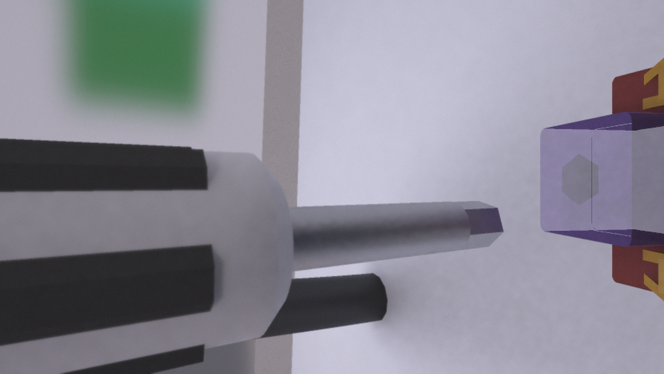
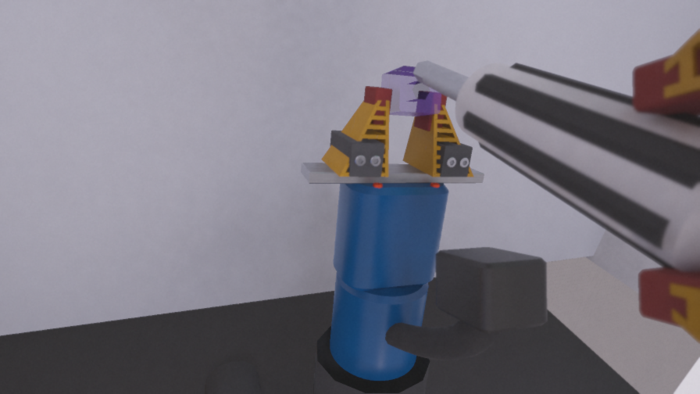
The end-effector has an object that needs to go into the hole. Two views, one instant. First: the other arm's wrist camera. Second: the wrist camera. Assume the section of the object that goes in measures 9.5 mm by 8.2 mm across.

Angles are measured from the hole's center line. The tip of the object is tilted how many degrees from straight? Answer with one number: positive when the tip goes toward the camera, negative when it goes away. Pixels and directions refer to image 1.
-21°
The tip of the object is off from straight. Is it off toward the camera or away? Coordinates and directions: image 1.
away
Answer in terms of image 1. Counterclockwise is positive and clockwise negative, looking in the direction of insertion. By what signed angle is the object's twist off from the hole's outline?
+16°
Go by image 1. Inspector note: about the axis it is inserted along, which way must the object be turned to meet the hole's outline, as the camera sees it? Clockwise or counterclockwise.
clockwise
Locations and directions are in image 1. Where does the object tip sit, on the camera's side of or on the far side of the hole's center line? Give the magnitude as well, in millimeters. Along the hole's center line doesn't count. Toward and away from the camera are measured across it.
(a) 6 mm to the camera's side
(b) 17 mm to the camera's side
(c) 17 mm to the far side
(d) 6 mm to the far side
d
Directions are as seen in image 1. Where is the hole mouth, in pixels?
(578, 179)
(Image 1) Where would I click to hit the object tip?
(485, 223)
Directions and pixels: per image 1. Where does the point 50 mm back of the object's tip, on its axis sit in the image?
(243, 242)
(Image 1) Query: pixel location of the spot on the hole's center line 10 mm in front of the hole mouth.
(532, 179)
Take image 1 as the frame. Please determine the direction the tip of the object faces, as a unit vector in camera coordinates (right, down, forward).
[0.88, 0.00, 0.48]
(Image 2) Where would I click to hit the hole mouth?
(421, 90)
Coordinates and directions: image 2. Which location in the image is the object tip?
(422, 70)
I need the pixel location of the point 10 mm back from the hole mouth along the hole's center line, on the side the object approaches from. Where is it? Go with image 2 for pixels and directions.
(431, 87)
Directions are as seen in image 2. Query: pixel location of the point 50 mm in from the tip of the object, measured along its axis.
(489, 102)
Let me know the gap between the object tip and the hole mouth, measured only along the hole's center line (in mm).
16 mm
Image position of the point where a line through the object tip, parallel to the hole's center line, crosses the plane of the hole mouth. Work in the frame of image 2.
(405, 76)
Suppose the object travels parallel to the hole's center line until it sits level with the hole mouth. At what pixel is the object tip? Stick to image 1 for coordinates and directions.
(556, 222)
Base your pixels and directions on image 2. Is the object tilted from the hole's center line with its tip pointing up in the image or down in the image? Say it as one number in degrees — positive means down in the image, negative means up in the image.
-20
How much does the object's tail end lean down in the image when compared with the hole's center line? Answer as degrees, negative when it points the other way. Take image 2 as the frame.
+20
